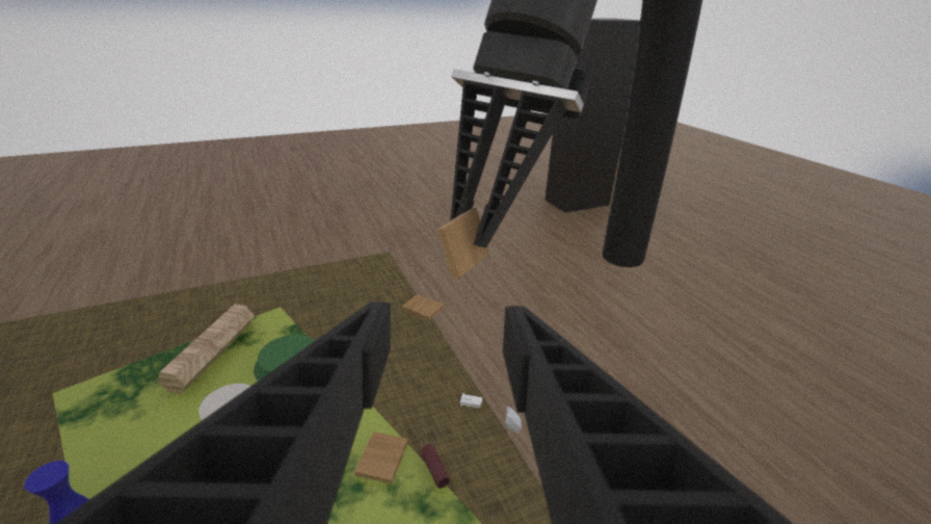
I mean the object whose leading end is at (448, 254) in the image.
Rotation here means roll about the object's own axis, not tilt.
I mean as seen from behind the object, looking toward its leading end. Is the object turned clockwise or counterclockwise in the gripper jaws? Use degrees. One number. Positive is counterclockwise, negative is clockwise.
-25.6

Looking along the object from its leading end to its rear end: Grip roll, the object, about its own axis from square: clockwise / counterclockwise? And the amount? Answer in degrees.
counterclockwise, 25.6°

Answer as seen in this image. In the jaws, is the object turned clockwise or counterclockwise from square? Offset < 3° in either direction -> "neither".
counterclockwise
